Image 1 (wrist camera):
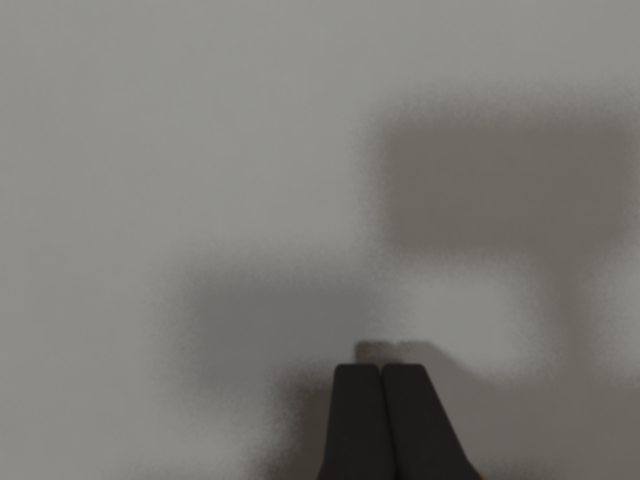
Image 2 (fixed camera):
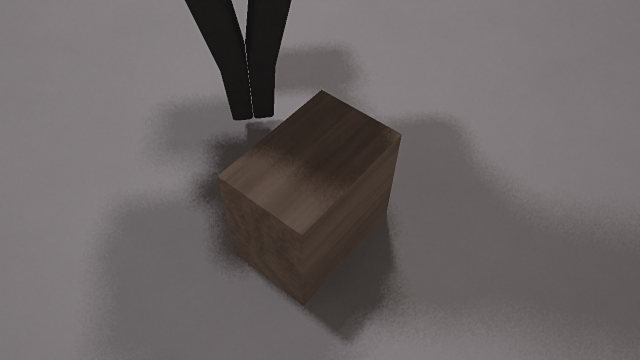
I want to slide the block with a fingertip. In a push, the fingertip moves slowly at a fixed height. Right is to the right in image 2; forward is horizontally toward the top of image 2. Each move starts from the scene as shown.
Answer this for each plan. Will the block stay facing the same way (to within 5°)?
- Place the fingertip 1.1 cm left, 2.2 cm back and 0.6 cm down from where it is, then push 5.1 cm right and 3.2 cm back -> No
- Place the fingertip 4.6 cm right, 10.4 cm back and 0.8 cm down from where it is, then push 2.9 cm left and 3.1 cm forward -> No
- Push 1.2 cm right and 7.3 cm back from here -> No
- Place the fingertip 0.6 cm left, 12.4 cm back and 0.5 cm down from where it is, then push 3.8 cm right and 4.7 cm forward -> No
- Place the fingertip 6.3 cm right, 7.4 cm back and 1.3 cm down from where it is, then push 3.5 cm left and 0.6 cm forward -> No
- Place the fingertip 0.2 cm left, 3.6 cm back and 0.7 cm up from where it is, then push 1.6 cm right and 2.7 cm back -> No
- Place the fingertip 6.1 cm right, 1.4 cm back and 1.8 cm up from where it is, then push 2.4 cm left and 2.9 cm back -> Yes
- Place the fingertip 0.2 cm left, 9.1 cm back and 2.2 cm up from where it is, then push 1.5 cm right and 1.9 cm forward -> Yes
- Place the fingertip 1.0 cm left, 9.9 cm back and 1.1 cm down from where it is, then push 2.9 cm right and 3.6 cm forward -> Yes
